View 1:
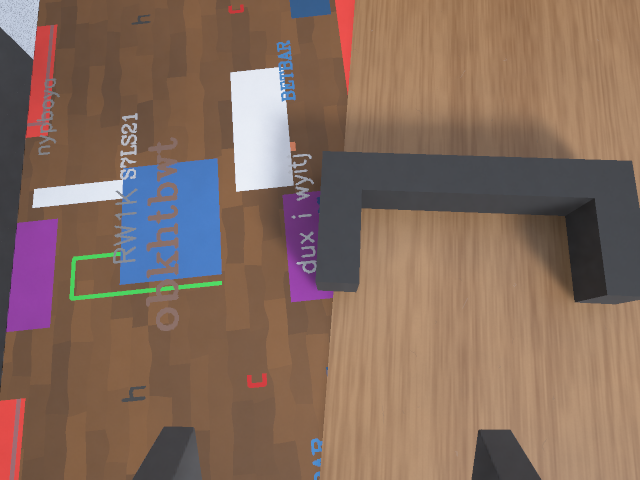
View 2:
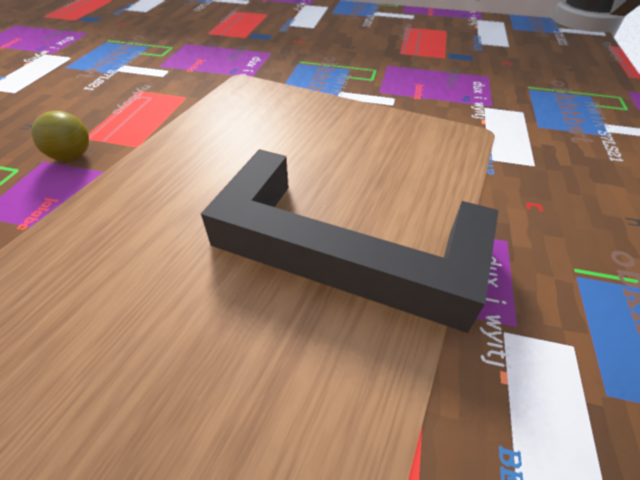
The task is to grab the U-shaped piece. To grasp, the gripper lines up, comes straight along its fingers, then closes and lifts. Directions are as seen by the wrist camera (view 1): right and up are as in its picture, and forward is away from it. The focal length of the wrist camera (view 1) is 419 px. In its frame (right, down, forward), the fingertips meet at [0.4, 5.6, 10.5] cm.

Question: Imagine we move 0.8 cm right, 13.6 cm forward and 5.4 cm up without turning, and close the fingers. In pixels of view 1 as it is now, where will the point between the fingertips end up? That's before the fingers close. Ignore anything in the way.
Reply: [339, 243]

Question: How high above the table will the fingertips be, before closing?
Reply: 1.2 cm

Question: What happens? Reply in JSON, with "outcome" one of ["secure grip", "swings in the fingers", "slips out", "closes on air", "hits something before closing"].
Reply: {"outcome": "secure grip"}
